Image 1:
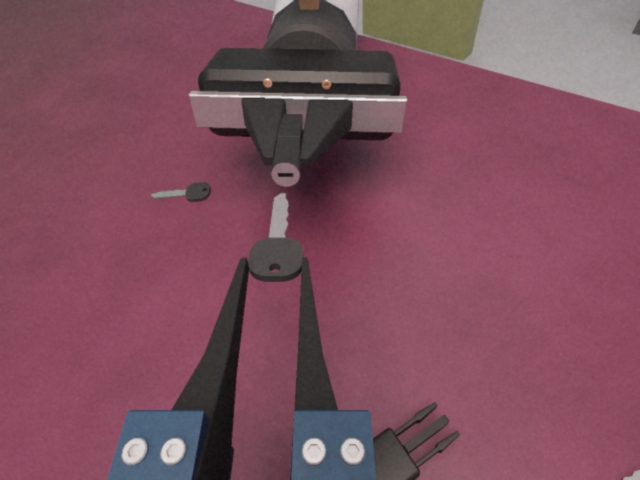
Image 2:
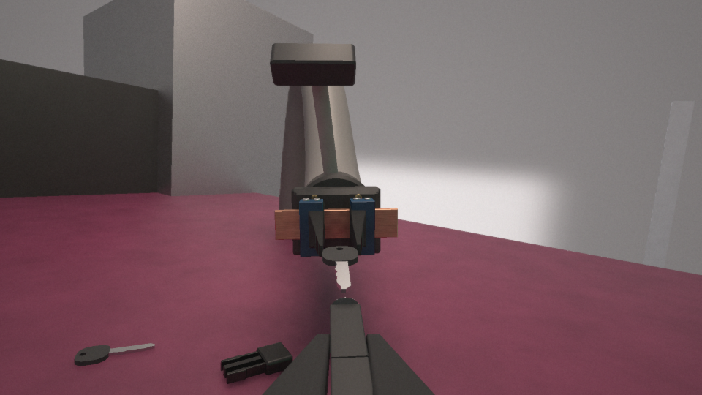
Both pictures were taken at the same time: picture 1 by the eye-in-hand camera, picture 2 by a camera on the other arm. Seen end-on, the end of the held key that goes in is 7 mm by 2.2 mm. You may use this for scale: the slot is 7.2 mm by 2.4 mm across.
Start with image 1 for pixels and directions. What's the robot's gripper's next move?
It's lined up and straight, so push it straight in.
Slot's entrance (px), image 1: (285,174)
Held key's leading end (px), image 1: (283,195)
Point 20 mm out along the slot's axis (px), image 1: (282,201)
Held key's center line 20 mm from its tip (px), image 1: (279,226)
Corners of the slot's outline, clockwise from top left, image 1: (277,172), (293,172), (293,177), (278,177)
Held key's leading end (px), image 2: (343,291)
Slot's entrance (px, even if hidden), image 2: (345,312)
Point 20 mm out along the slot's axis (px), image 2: (343,286)
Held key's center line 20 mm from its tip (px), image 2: (341,270)
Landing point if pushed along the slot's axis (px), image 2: (345,312)
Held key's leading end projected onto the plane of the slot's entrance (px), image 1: (285,174)
